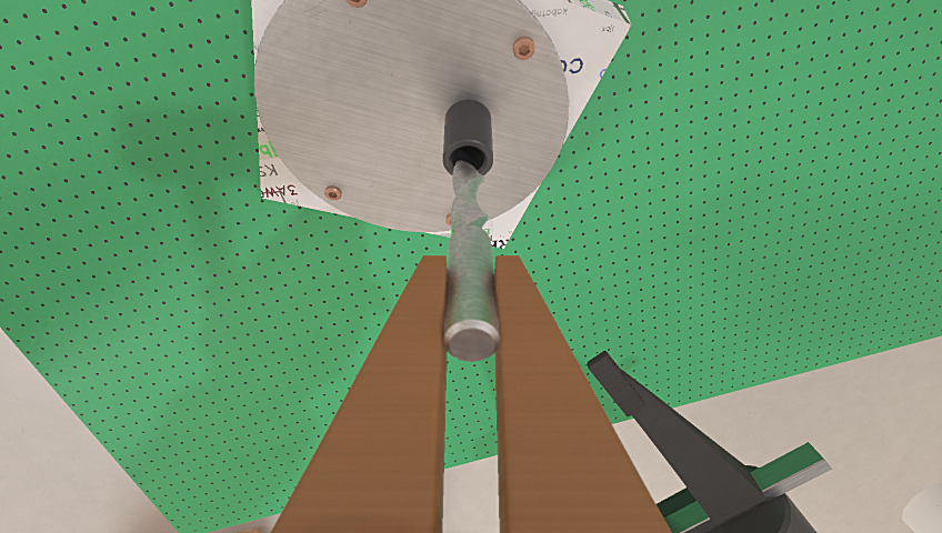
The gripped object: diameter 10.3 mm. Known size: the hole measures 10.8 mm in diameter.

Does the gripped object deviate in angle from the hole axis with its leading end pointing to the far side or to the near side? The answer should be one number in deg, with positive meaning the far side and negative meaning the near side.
18

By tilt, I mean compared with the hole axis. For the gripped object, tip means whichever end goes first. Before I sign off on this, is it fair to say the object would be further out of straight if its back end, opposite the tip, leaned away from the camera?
No

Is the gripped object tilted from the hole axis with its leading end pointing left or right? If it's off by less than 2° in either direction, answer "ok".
ok

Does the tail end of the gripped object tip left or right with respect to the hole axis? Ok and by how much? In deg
1° right
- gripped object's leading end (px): [468, 171]
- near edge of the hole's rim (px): [468, 147]
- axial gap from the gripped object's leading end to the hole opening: 3 mm

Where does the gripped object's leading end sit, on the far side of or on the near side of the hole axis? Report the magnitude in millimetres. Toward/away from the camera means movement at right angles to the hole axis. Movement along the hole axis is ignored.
2 mm to the far side

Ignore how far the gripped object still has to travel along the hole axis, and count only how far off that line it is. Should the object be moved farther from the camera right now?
No
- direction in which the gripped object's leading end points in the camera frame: [-0.01, -0.56, 0.83]
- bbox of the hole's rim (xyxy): [451, 147, 484, 174]
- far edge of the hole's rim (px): [467, 174]
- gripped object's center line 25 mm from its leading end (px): [469, 206]
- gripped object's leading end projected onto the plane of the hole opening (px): [468, 166]
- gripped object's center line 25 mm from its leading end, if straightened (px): [468, 228]
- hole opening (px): [467, 161]
